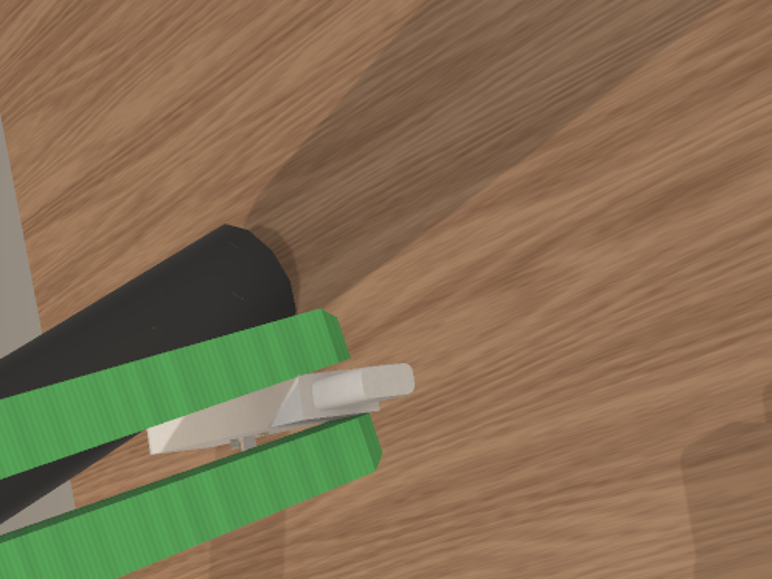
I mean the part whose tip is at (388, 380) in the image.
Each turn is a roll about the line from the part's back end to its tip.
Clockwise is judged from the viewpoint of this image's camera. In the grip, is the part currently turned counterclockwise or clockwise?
Clockwise

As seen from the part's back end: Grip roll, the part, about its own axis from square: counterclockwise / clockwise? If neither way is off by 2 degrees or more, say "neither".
Counterclockwise
